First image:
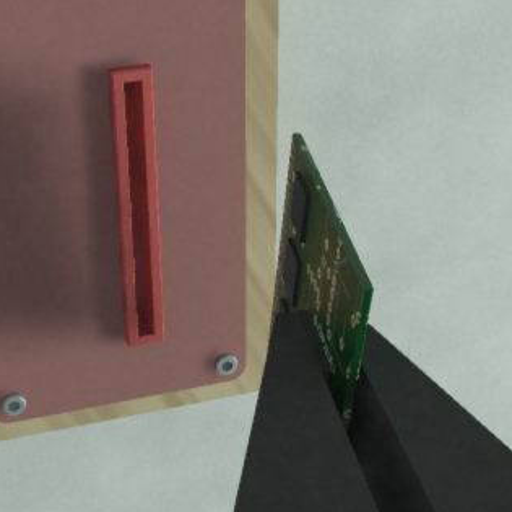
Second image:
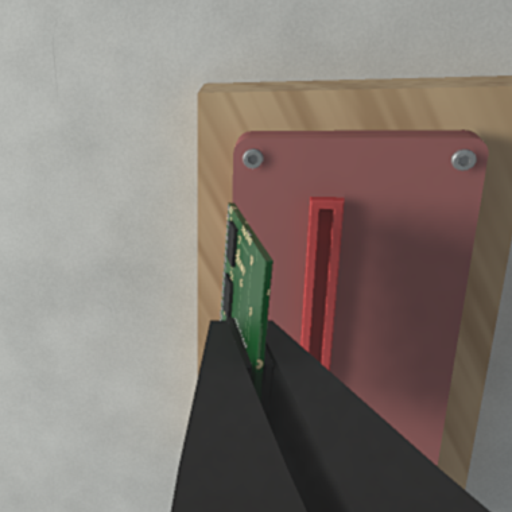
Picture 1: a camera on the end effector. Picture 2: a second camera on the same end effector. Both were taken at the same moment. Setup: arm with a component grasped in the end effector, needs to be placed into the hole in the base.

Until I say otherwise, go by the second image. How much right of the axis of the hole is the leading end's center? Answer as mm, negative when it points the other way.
-26
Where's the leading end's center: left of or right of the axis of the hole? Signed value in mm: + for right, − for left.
-26
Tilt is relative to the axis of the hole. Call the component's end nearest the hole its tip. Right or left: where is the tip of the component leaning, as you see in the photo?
left
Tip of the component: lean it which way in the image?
Right
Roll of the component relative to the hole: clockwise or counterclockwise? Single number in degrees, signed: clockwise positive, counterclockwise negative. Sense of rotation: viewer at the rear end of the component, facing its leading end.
3
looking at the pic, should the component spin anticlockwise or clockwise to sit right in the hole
anticlockwise
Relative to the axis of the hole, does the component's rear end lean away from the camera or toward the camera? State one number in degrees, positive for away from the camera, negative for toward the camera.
-7
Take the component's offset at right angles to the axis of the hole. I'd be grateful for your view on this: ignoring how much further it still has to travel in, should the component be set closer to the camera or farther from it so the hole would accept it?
farther
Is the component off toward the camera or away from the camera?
toward the camera
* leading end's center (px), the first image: (281, 259)
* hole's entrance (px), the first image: (139, 216)
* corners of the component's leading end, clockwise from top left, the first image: (291, 136), (300, 136), (272, 364), (265, 364)
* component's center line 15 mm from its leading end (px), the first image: (295, 300)
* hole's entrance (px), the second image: (319, 306)
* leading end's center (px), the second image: (223, 304)
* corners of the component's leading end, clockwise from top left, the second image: (227, 205), (234, 205), (220, 394), (214, 394)
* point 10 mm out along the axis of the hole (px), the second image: (319, 322)
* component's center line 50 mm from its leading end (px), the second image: (254, 387)
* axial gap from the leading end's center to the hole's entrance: 17 mm
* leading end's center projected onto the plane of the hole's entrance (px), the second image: (229, 279)
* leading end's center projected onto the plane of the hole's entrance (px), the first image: (251, 228)
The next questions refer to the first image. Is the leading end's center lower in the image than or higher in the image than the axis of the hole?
lower
